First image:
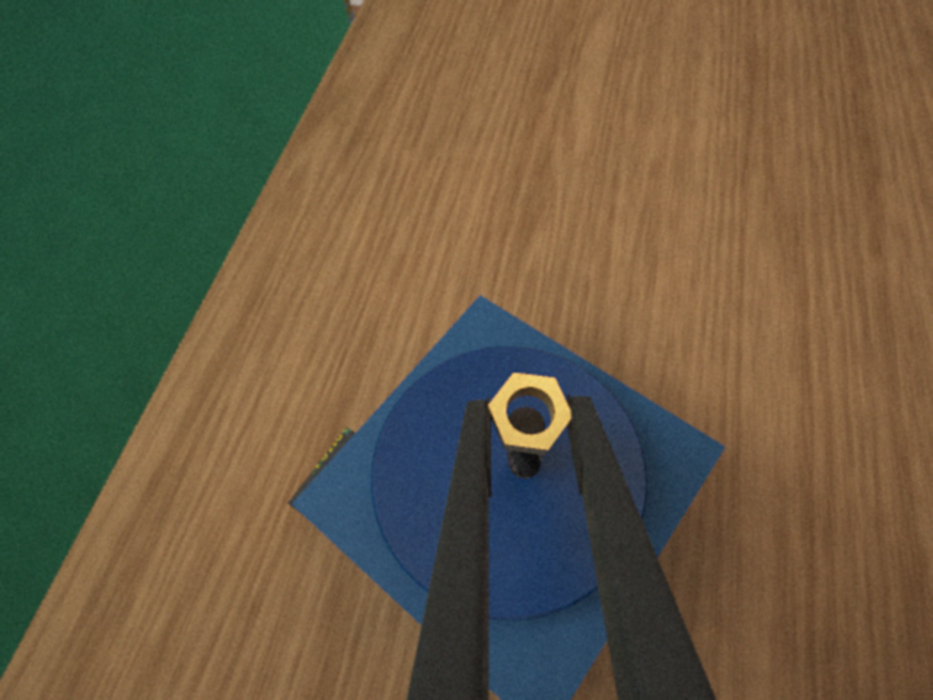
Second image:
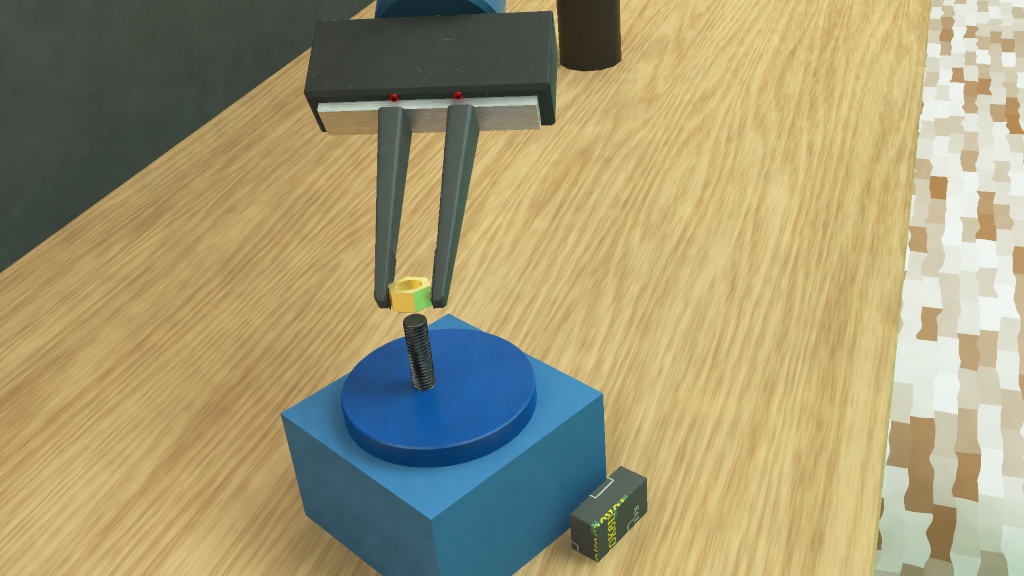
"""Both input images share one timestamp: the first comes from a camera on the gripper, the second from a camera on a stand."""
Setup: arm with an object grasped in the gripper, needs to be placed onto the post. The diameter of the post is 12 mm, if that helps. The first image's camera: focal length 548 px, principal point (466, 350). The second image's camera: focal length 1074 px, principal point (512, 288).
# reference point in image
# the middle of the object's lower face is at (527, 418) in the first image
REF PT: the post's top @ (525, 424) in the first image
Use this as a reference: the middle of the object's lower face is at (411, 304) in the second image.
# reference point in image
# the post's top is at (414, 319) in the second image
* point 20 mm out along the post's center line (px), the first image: (526, 398)
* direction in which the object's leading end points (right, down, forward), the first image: [0.04, 0.31, 0.95]
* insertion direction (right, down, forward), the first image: [0.09, 0.47, 0.88]
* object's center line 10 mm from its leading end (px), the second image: (408, 285)
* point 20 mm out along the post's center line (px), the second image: (409, 285)
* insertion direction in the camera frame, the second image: [0.08, 0.84, 0.53]
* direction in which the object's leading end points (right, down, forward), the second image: [0.11, 0.92, 0.38]
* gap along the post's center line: 8.3 mm
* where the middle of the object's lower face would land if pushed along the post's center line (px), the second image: (414, 318)
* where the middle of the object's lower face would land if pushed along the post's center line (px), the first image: (527, 428)

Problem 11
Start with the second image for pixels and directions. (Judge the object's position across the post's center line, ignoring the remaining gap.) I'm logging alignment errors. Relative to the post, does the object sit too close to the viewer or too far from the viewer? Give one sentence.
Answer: It sits too far from the viewer.

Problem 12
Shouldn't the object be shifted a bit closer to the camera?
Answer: Yes

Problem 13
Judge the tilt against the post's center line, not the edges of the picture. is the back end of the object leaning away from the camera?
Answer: yes

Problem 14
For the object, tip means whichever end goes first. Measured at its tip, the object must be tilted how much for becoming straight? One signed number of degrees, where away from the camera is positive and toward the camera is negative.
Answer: +10°

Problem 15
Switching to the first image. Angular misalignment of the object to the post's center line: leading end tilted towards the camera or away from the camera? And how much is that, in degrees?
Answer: away, 9°

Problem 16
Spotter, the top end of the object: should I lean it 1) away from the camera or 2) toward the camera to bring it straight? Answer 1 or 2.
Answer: 1
